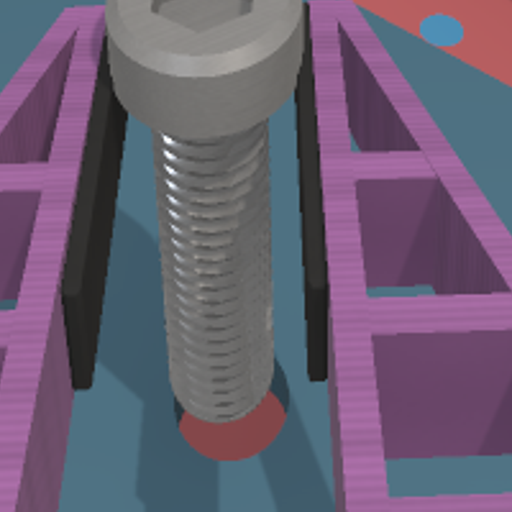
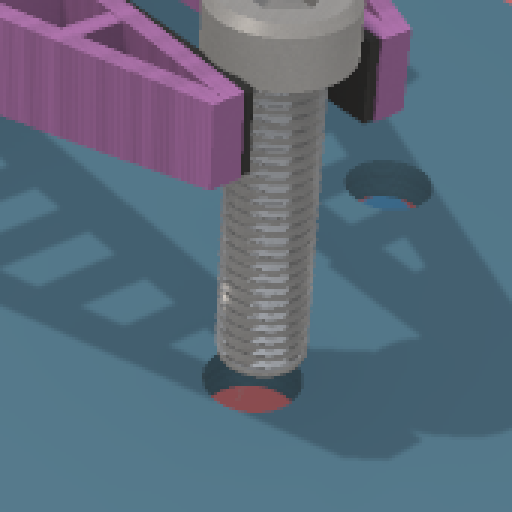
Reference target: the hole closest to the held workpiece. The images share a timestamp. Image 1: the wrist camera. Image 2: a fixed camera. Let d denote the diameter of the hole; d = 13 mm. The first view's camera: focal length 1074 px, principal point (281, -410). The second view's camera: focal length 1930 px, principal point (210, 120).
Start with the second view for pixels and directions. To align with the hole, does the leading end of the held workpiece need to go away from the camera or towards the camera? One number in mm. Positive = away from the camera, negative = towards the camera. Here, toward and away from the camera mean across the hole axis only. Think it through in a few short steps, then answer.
The second view: leading end at (261, 350), hole at (252, 378)
The first view: leading end at (221, 369), hole at (231, 397)
Let g be the gap along the axis, d the offset away from the second view's camera, and s the offset to the right in the second view
s ≈ 0.9 mm
In the second view it looks 3.6 mm out along the axis: 0.76 g + 0.65 d = 3.6
In the first view it looks 2.6 mm out along the axis: 0.54 g - 0.6 d + 0.59 s = 2.6
Solving: g = 4.3 mm, d = 0.5 mm
Answer: -0.5
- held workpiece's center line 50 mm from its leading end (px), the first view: (204, 12)
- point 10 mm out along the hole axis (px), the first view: (229, 336)
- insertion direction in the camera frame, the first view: [0.01, 0.94, 0.35]
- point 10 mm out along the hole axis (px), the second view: (256, 317)
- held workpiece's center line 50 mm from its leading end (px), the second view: (282, 7)
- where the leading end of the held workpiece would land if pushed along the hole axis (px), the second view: (259, 376)
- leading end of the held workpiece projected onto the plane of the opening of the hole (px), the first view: (223, 395)
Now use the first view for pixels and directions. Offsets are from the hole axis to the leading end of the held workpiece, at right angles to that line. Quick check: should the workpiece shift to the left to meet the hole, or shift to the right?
It should shift to the right.
